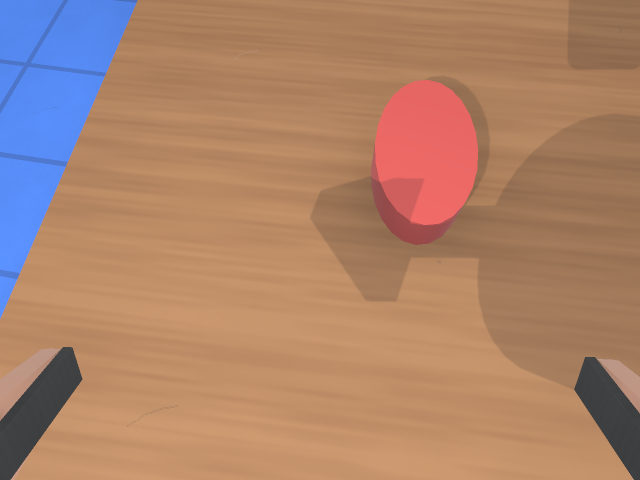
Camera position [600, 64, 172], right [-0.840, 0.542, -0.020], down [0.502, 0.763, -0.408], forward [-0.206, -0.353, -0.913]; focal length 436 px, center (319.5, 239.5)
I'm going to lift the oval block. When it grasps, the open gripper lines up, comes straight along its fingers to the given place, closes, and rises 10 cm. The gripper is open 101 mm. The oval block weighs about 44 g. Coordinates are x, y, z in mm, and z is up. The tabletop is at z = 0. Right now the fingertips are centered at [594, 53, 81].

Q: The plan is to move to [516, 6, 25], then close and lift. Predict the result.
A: The fingers miss it, and close on air.
